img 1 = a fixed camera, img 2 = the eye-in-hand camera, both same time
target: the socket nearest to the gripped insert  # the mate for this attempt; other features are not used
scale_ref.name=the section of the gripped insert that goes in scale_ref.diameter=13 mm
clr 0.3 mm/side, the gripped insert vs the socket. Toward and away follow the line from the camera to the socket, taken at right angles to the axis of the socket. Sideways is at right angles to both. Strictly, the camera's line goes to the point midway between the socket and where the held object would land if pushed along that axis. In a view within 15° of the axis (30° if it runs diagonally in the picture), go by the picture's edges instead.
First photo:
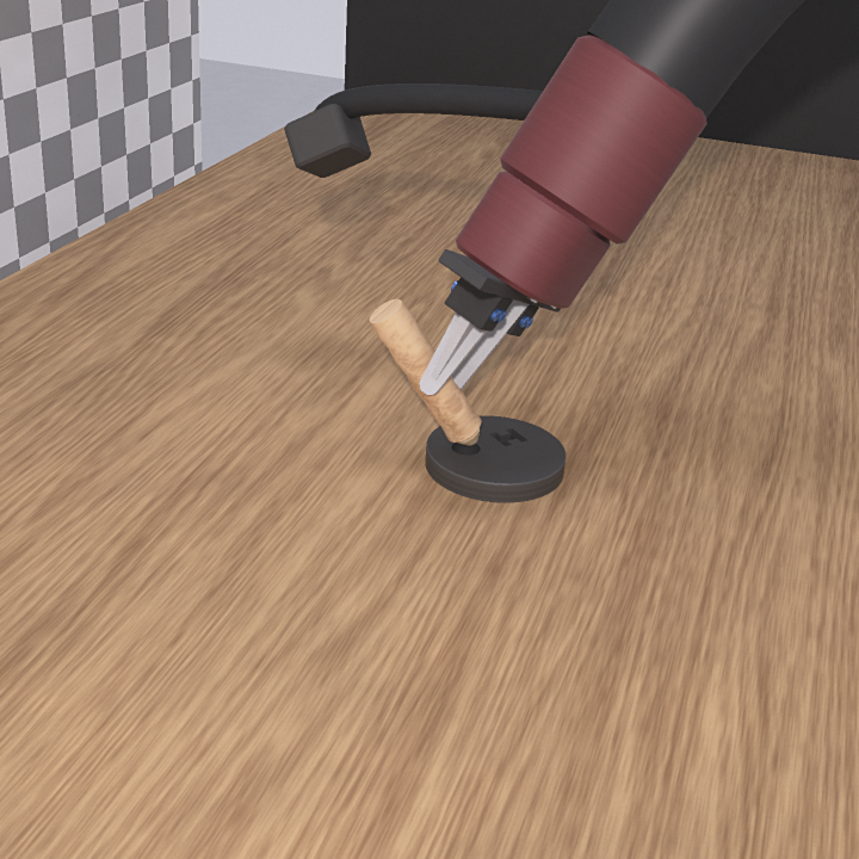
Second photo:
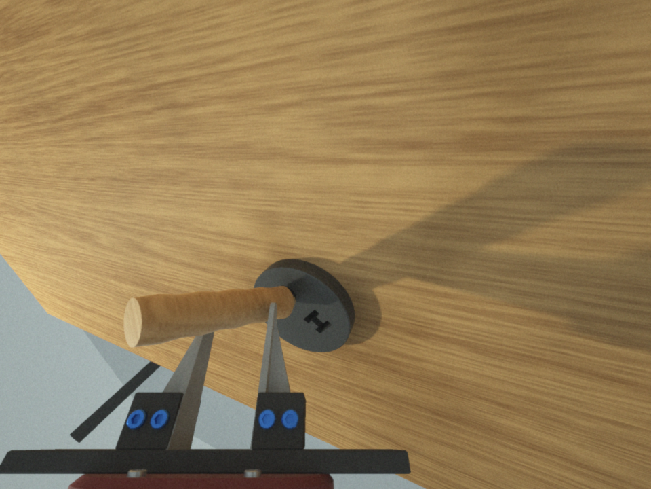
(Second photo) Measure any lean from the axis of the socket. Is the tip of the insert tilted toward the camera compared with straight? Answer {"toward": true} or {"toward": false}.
{"toward": false}
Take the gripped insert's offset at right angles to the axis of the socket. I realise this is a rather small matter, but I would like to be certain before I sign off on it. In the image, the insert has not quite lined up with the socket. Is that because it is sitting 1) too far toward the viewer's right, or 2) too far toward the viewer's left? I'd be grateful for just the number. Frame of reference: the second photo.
1
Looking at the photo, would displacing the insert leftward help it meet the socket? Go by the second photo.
Yes
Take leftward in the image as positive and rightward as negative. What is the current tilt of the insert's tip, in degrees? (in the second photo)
-29.6°
